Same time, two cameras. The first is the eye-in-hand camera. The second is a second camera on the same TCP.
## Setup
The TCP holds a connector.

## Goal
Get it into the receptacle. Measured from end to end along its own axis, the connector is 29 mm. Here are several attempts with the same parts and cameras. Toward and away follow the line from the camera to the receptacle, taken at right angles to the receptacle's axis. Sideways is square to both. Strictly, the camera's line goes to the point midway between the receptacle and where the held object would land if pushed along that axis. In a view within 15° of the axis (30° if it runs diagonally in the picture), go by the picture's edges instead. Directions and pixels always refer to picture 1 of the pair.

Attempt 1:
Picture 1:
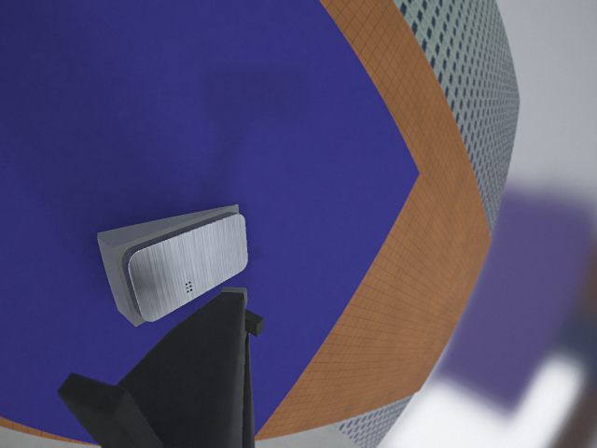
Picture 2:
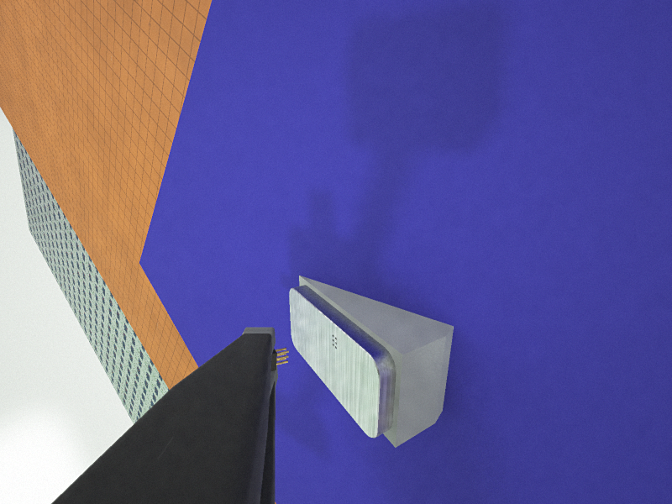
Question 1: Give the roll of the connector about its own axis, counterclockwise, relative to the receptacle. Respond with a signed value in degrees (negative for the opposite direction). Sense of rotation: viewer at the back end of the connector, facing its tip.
0
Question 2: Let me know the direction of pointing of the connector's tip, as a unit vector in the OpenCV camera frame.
[-0.86, -0.27, 0.43]
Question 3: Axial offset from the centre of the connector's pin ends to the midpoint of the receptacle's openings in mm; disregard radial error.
24.9 mm

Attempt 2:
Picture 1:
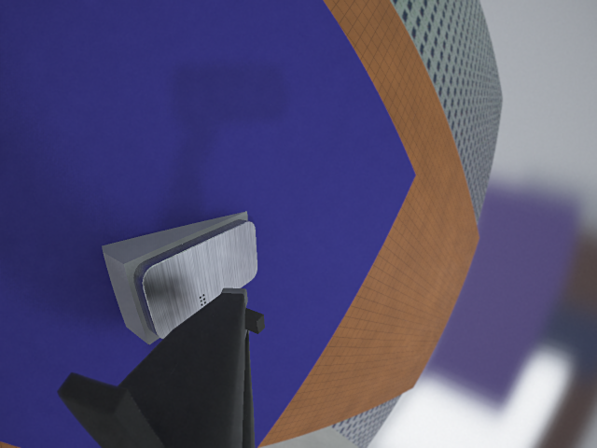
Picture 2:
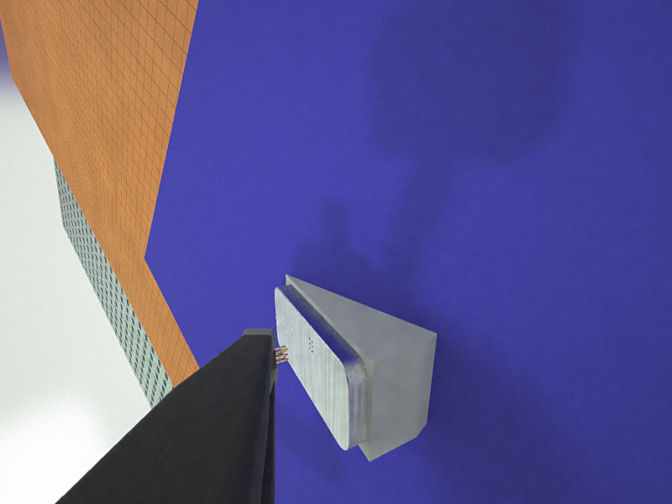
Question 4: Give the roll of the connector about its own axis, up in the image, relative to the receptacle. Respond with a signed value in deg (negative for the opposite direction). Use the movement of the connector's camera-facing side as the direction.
0
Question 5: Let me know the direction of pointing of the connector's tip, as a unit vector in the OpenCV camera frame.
[-0.88, -0.15, 0.44]
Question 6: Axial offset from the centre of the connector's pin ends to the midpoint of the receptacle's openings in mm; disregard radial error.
11.8 mm

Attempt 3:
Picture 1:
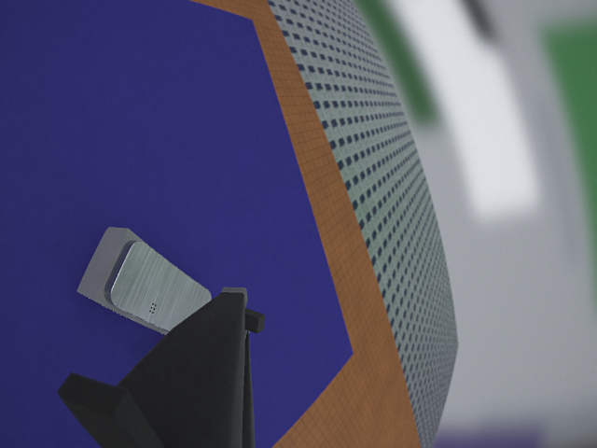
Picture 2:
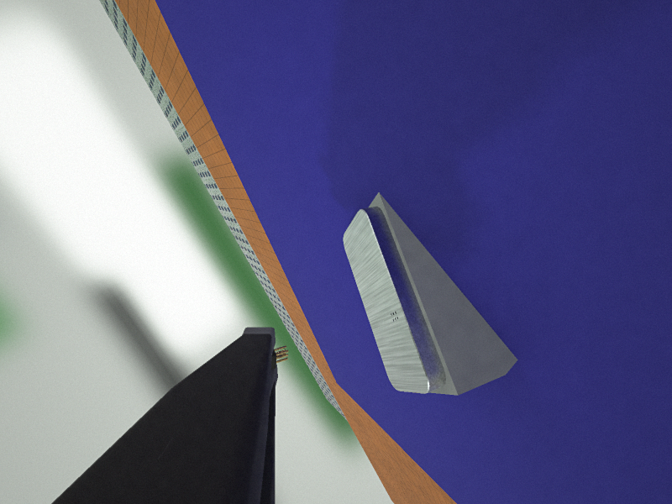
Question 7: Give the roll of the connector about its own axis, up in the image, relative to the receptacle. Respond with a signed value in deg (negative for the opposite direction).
-35
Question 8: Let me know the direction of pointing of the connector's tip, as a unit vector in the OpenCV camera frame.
[-0.88, -0.15, 0.44]
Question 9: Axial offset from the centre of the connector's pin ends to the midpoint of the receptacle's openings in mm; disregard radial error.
50.0 mm

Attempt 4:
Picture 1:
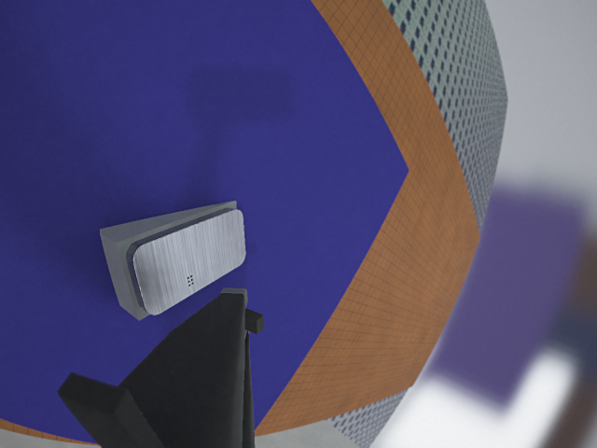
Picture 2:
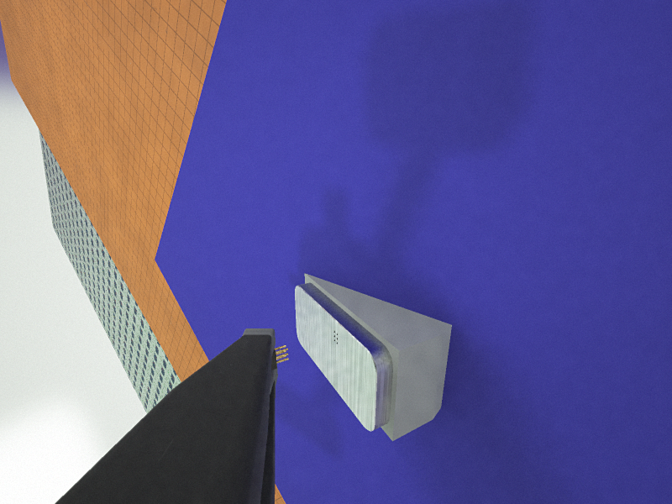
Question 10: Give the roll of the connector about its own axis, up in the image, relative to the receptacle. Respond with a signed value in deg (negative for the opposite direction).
0
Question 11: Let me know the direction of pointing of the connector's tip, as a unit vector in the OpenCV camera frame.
[-0.87, -0.16, 0.46]
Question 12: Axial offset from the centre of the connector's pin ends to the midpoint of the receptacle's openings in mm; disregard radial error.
28.1 mm

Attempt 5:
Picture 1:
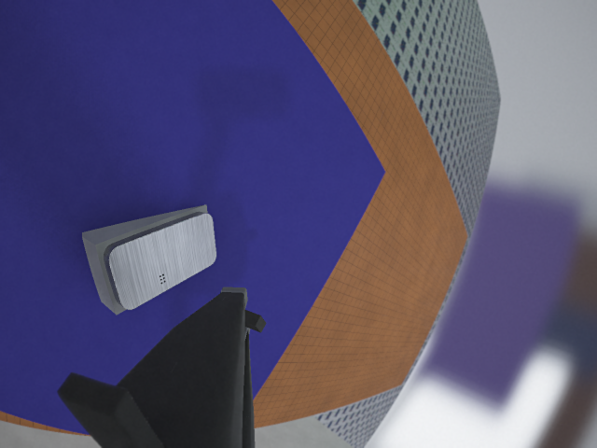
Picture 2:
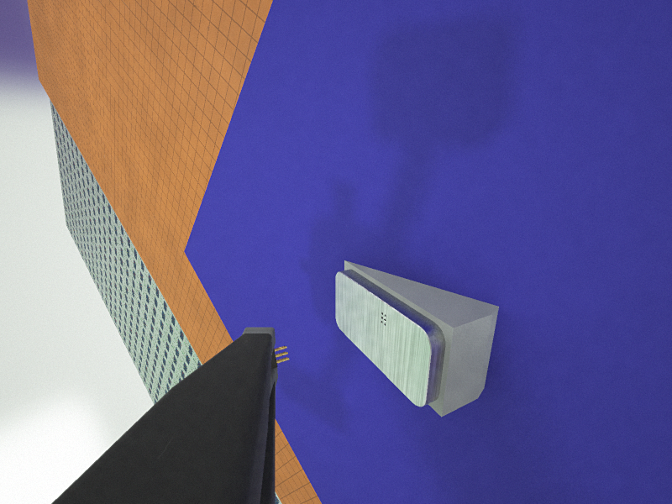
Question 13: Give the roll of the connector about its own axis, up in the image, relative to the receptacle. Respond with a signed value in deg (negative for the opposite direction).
-28
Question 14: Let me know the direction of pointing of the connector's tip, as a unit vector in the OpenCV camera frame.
[-0.88, -0.15, 0.44]
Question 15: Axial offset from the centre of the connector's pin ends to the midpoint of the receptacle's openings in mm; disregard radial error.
54.5 mm

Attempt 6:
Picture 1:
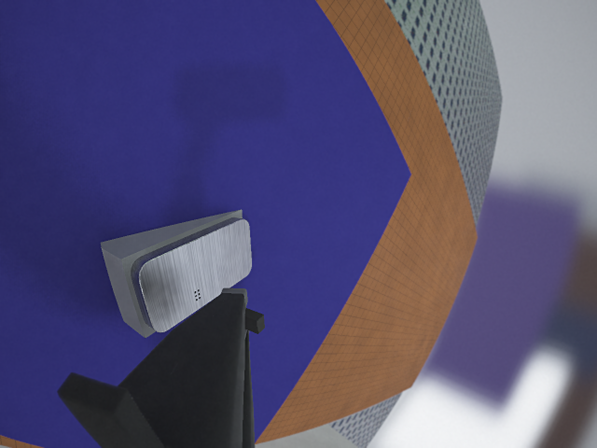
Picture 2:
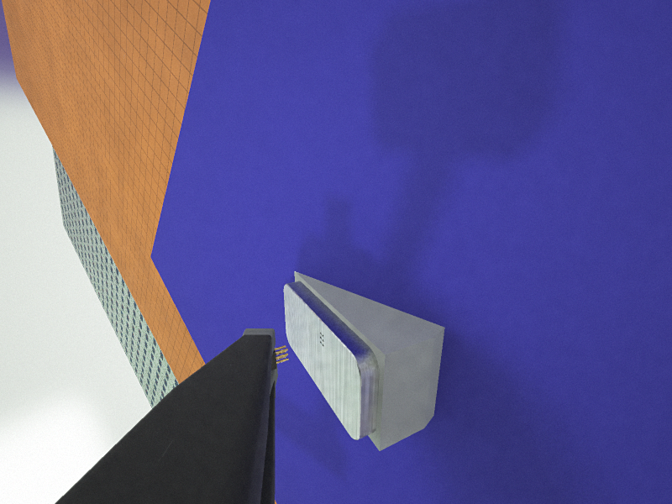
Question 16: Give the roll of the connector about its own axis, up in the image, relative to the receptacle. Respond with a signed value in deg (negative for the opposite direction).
0
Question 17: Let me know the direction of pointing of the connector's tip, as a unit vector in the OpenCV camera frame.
[-0.88, -0.15, 0.44]
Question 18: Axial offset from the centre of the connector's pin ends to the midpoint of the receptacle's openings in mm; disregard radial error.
18.2 mm
